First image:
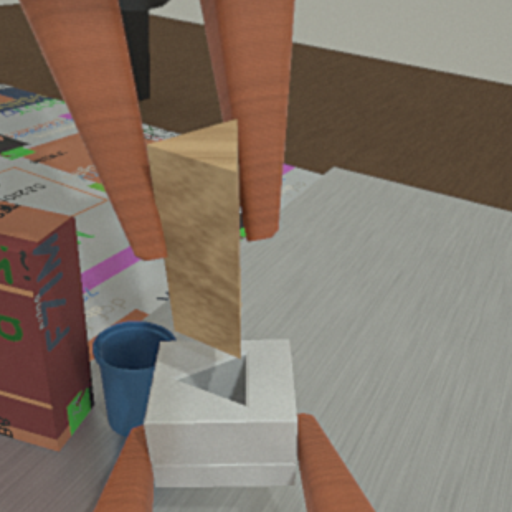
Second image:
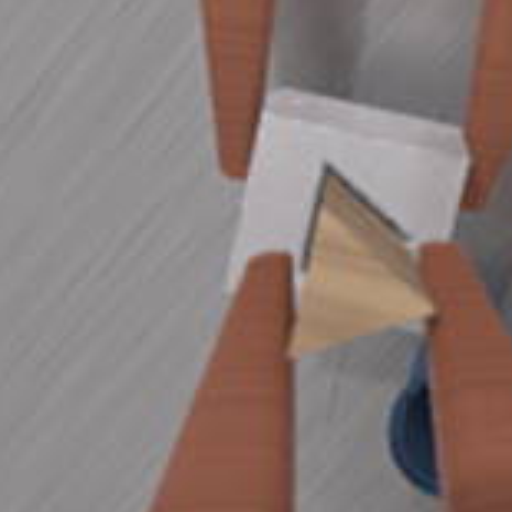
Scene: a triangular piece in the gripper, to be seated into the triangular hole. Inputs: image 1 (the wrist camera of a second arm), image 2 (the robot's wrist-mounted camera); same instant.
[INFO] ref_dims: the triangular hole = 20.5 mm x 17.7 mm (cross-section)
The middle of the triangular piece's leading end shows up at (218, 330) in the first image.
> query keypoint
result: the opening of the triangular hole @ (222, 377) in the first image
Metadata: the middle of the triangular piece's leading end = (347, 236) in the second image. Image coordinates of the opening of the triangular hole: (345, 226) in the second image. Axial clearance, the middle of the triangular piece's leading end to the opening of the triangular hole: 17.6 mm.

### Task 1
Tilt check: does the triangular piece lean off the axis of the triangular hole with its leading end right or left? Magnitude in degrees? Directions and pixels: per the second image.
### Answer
Left, 1°
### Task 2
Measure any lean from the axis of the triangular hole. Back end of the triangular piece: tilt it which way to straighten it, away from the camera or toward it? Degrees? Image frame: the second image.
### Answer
Away from the camera, 11°
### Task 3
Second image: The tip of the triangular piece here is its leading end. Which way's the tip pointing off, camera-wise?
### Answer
Away from the camera.
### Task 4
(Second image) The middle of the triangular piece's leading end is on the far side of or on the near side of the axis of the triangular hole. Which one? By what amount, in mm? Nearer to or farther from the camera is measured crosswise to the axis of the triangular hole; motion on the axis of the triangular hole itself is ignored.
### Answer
Near side, 4.3 mm
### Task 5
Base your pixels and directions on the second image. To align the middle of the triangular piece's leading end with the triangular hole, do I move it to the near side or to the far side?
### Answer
Far side
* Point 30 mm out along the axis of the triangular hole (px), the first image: (216, 274)
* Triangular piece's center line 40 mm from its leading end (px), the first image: (208, 177)
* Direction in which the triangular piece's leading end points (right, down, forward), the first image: [0.01, 0.67, 0.74]
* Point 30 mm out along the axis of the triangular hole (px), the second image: (339, 292)
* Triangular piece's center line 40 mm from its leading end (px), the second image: (348, 283)
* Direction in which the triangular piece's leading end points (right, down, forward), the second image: [-0.05, -0.02, 1.00]
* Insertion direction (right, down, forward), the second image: [-0.02, -0.21, 0.98]
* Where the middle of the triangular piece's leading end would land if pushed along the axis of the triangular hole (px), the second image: (350, 202)
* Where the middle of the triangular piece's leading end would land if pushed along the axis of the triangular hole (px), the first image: (222, 388)
